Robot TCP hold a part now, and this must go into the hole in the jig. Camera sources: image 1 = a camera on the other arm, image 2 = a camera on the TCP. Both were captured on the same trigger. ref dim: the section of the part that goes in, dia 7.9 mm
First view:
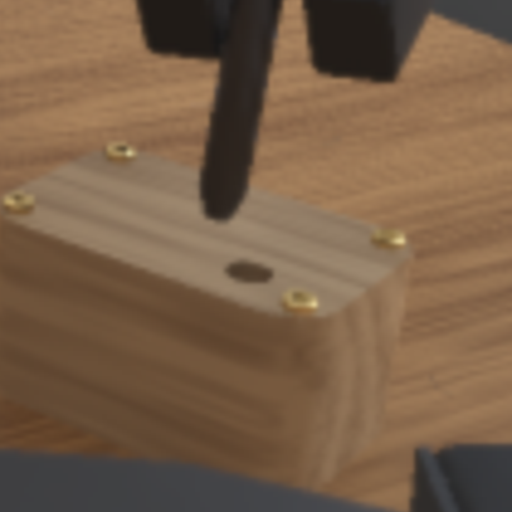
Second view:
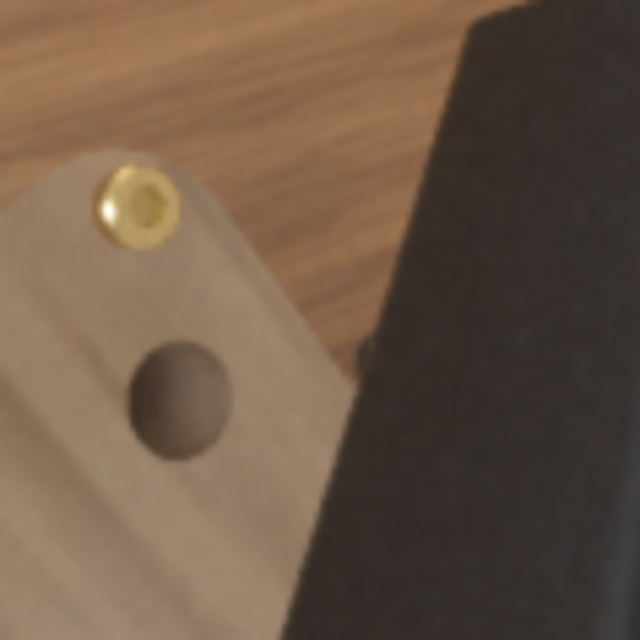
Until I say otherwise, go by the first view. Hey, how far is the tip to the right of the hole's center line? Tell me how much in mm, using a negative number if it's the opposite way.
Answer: -6.1
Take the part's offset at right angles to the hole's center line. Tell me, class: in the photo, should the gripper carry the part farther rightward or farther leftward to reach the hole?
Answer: It should carry it farther rightward.
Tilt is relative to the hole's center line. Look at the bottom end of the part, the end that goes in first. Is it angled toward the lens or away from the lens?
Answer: away
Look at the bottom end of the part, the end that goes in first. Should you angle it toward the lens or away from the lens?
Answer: toward
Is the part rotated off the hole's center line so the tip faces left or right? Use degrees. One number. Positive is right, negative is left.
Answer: -3
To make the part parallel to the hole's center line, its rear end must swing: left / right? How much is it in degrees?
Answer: Left, 3 degrees
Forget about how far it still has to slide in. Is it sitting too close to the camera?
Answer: Yes
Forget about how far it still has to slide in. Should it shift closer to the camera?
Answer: No
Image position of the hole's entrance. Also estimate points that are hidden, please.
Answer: (249, 272)
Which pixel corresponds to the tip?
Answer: (217, 214)
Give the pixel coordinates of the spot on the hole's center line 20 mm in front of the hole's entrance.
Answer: (262, 161)
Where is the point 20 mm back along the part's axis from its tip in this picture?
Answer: (238, 101)
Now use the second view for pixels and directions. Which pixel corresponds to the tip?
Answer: (383, 365)
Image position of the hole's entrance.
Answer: (180, 400)
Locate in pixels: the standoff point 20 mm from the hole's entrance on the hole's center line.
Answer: (376, 397)
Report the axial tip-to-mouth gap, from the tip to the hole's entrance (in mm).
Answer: 11.8 mm
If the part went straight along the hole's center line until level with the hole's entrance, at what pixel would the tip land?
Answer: (273, 368)
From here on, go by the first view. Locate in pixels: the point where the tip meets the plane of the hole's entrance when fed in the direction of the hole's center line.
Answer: (210, 279)
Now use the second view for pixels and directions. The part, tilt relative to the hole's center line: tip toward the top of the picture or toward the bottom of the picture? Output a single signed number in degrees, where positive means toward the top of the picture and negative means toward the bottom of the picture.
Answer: -3
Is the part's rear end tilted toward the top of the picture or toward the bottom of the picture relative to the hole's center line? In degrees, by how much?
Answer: Up, 3 degrees
